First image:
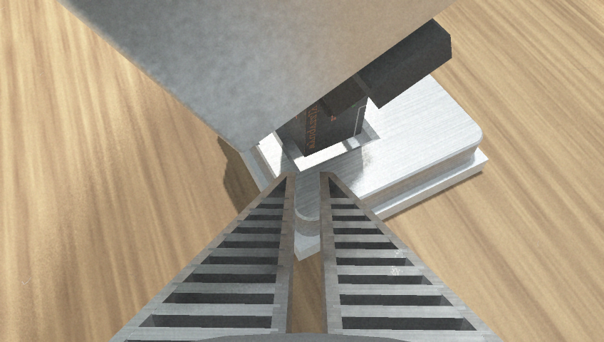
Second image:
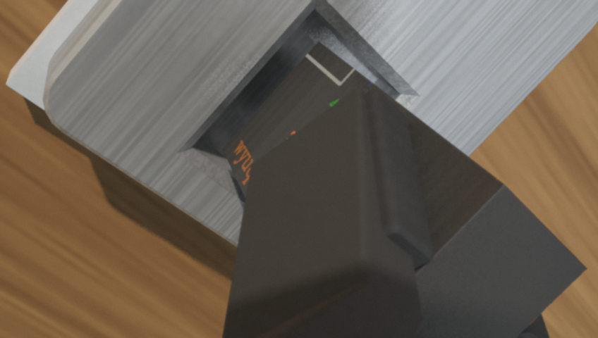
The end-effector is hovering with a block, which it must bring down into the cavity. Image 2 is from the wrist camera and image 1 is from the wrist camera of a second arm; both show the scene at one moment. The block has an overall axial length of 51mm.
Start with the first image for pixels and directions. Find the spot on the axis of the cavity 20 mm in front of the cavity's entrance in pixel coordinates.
(325, 91)

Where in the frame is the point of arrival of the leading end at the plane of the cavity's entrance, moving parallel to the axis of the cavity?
(322, 129)

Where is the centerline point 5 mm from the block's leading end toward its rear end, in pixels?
(322, 120)

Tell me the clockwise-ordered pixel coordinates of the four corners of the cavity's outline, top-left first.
(272, 123), (341, 95), (373, 136), (300, 168)

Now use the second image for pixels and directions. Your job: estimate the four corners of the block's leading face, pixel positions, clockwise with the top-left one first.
(318, 41), (381, 101), (289, 199), (221, 148)

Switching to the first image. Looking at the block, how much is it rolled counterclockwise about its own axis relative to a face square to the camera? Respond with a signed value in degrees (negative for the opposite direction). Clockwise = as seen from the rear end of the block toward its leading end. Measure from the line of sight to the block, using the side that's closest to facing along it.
33

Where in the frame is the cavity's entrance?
(322, 129)

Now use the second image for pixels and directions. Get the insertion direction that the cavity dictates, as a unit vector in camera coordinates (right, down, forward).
[-0.29, -0.42, 0.86]

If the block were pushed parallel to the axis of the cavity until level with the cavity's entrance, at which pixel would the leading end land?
(303, 124)

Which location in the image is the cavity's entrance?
(303, 123)

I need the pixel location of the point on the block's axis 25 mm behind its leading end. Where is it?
(359, 192)

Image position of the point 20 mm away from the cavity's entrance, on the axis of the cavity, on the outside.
(345, 175)

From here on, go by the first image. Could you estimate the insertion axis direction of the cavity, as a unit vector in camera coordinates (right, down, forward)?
[-0.01, 0.55, 0.84]

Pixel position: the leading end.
(322, 129)

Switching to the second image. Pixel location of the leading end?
(303, 124)
